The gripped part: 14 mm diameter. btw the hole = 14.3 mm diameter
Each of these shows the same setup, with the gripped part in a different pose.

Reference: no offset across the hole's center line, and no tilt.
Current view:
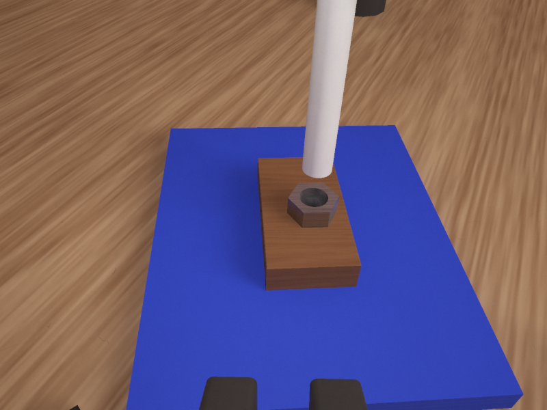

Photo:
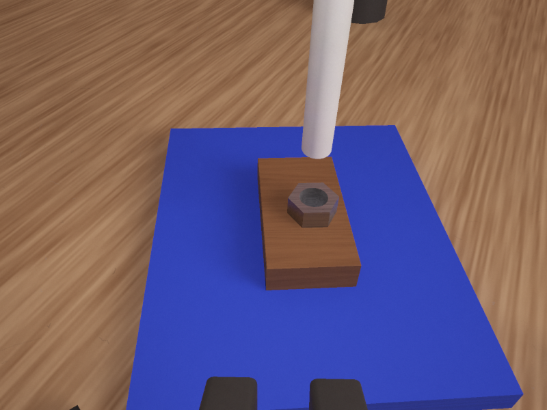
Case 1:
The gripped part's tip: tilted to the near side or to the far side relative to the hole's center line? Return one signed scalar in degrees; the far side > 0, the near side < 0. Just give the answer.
+8
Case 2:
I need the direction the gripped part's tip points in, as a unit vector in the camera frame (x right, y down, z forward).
[-0.01, 0.62, 0.78]

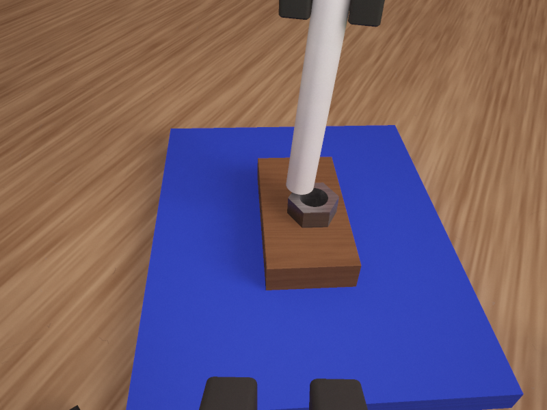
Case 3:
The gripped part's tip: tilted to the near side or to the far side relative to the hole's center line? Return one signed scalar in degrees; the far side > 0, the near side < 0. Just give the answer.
+1
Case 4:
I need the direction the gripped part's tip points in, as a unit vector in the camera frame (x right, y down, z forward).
[-0.09, 0.71, 0.70]

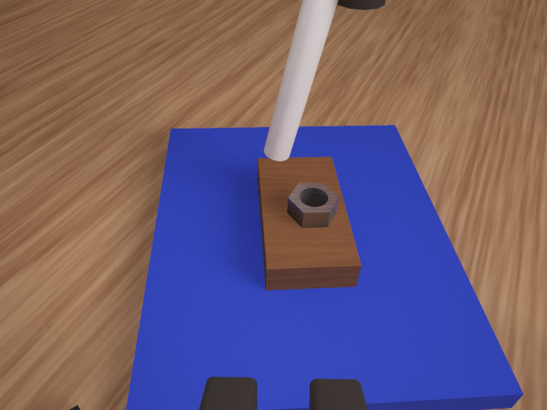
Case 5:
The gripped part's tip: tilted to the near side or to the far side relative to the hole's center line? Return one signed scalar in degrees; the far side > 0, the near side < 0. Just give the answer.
+3
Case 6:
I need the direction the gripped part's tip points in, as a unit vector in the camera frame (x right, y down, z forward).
[-0.21, 0.67, 0.72]

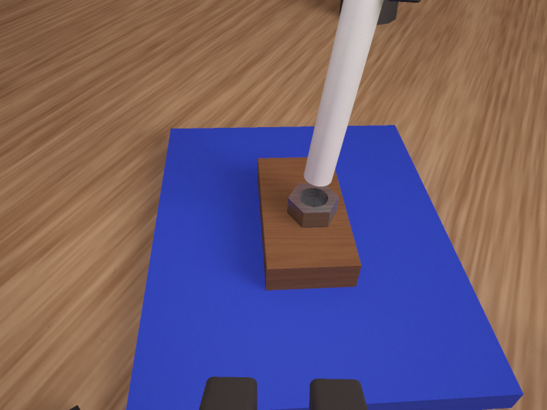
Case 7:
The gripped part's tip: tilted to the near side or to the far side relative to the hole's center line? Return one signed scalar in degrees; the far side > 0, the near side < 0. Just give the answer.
+1
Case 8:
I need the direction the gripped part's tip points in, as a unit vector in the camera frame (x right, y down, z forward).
[-0.13, 0.70, 0.71]

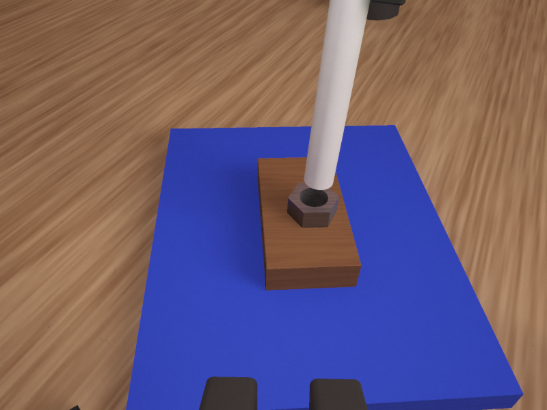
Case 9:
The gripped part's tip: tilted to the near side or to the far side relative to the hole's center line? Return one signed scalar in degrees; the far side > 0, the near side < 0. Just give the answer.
0
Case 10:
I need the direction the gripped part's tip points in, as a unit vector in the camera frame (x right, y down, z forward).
[-0.07, 0.71, 0.70]

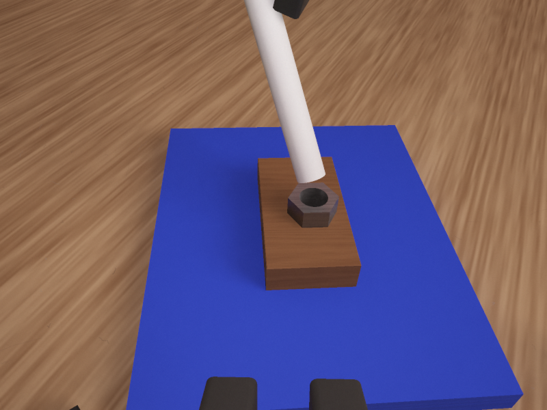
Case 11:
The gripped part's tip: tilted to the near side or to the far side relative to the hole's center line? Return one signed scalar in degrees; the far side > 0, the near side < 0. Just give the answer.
-22
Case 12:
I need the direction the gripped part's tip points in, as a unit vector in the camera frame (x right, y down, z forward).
[0.29, 0.91, 0.31]

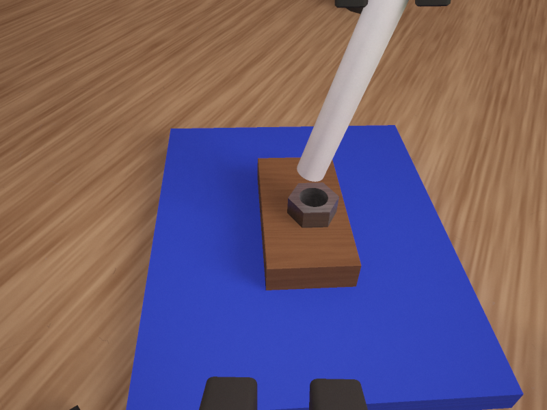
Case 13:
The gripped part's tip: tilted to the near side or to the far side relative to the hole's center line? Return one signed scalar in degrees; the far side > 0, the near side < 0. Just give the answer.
+1
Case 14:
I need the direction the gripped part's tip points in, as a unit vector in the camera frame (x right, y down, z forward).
[-0.27, 0.67, 0.69]
